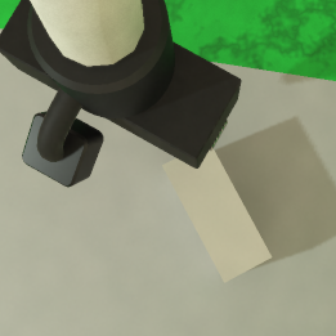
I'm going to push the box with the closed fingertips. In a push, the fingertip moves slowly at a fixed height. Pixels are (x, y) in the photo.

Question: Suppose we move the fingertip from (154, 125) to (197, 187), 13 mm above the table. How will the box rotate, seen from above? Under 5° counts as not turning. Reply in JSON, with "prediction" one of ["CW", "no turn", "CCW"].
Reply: {"prediction": "no turn"}

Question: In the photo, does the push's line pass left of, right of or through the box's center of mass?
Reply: Through it

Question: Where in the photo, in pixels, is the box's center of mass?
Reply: (216, 213)

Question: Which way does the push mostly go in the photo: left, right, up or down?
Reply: down
